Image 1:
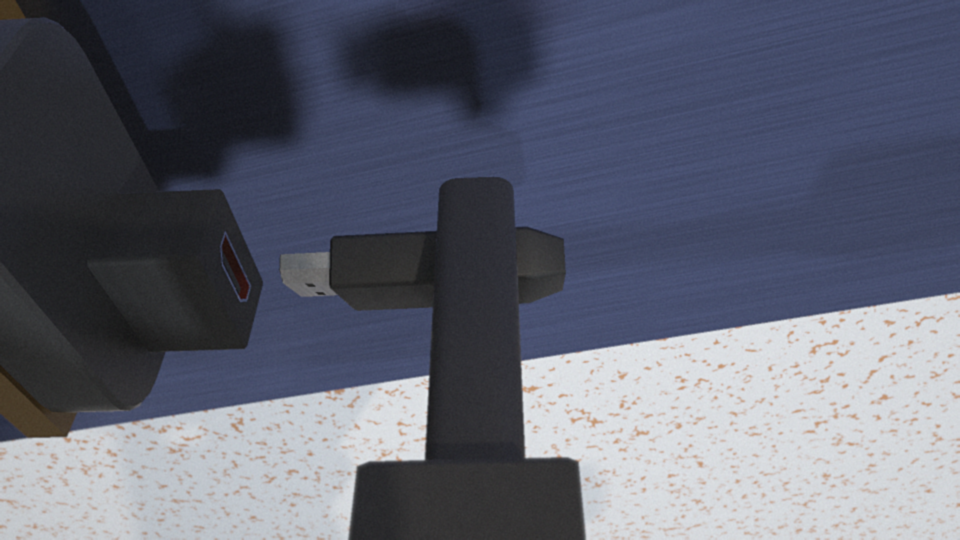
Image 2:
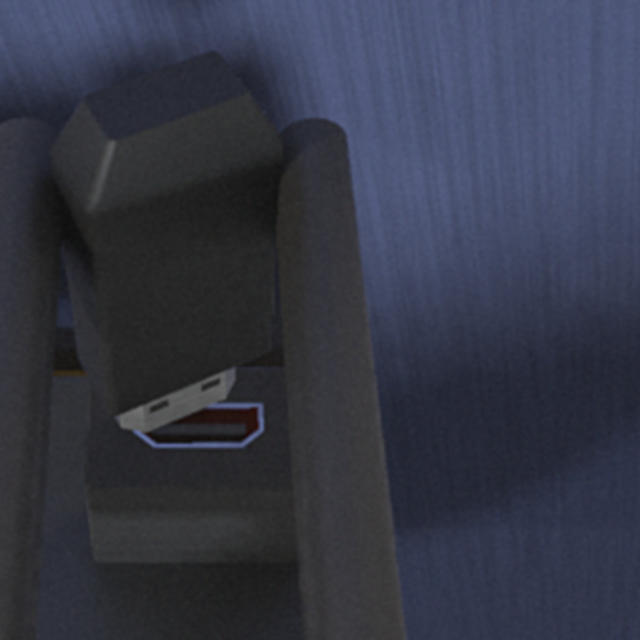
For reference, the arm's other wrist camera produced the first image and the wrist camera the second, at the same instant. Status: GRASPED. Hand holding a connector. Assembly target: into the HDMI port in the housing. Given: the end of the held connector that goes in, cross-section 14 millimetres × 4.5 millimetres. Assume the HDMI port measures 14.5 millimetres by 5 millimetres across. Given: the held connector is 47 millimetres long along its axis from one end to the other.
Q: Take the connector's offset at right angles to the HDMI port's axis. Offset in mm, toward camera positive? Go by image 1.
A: 4.6 mm
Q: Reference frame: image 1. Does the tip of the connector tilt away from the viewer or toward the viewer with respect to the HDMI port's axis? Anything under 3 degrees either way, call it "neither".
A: neither
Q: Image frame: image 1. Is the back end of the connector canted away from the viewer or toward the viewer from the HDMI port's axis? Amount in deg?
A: 1 degree toward
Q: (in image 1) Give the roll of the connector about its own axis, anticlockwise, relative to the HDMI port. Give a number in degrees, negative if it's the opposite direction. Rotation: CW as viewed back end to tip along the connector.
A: +26
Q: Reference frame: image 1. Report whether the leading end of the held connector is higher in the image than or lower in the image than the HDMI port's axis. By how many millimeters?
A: 1.5 mm lower
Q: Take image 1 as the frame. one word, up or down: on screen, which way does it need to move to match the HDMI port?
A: up
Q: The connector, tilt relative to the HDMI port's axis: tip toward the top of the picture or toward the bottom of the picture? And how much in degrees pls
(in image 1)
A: 1 degree down
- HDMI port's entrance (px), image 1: [234, 271]
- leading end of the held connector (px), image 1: [292, 278]
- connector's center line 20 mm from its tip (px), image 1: [405, 272]
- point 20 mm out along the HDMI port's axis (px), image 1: [343, 267]
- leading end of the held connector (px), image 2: [177, 400]
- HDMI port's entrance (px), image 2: [198, 425]
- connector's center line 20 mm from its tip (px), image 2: [172, 291]
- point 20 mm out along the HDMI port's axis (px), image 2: [199, 327]
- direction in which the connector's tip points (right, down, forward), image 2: [0.03, 0.65, 0.76]
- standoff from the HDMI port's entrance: 11.9 mm
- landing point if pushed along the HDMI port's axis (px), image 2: [177, 456]
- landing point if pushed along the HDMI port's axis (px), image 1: [225, 280]
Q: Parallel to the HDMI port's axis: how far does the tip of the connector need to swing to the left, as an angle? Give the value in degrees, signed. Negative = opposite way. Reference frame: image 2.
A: +1
